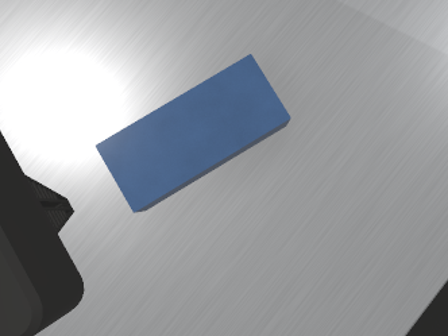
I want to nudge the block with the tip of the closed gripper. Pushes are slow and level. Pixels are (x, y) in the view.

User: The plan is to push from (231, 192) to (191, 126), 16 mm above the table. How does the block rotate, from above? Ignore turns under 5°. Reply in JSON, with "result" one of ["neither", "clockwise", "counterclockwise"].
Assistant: {"result": "neither"}
